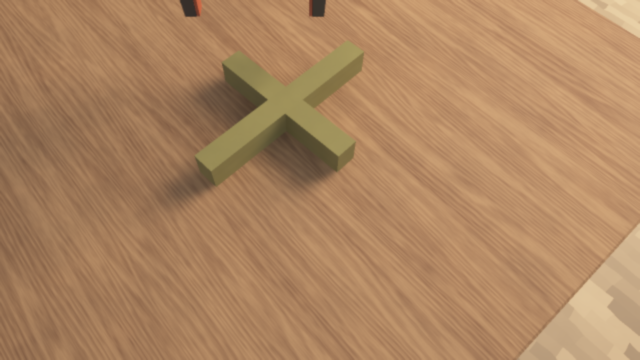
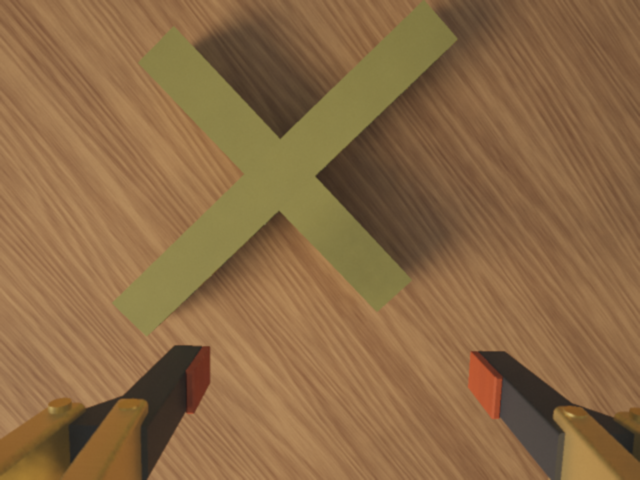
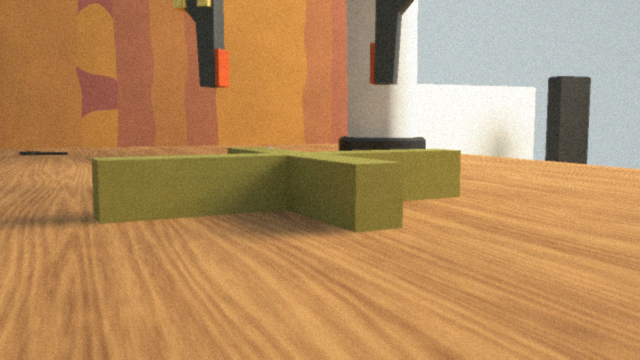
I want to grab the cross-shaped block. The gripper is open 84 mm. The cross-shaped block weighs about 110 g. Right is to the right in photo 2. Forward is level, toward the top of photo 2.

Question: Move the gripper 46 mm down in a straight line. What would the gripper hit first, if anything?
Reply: Nothing
